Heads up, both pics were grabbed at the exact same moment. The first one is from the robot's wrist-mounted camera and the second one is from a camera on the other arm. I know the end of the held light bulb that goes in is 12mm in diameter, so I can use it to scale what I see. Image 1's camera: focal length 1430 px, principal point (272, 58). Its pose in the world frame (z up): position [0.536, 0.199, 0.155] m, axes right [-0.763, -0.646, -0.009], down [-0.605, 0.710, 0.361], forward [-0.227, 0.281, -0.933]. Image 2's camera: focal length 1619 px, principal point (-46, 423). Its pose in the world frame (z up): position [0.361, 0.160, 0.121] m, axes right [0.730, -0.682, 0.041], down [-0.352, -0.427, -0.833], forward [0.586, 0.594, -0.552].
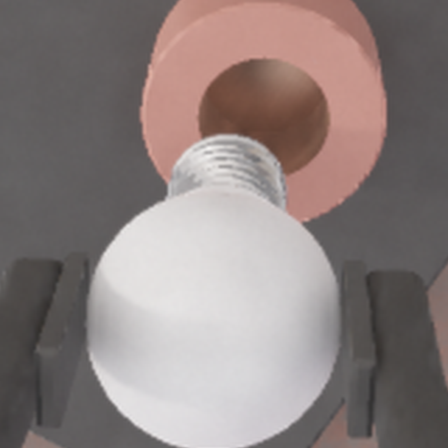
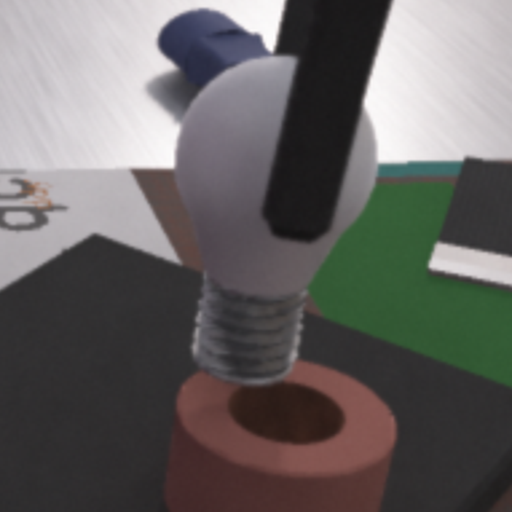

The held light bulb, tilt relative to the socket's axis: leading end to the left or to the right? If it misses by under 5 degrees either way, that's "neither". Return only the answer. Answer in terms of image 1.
neither
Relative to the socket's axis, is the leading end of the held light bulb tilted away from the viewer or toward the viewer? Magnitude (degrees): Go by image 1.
0.1 degrees toward
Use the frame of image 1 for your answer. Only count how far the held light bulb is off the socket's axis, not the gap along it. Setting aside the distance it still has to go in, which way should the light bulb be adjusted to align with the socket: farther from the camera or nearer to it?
Nearer
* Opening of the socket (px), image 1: (263, 119)
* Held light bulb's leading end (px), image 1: (228, 184)
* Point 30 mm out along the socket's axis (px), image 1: (258, 264)
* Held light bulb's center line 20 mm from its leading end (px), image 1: (217, 285)
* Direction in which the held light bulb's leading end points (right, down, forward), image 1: [0.02, -0.36, 0.93]
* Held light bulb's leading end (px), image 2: (242, 362)
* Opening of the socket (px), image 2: (286, 411)
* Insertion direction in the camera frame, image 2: [-0.04, 0.83, 0.55]
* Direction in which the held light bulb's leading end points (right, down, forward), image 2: [-0.04, 0.84, 0.54]
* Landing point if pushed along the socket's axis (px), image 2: (237, 391)
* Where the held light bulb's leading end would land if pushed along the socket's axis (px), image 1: (230, 167)
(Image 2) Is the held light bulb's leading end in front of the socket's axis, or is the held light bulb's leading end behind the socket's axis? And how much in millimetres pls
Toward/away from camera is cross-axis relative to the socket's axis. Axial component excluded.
2.8 mm behind
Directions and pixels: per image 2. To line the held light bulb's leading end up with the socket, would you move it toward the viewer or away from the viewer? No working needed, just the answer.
Toward
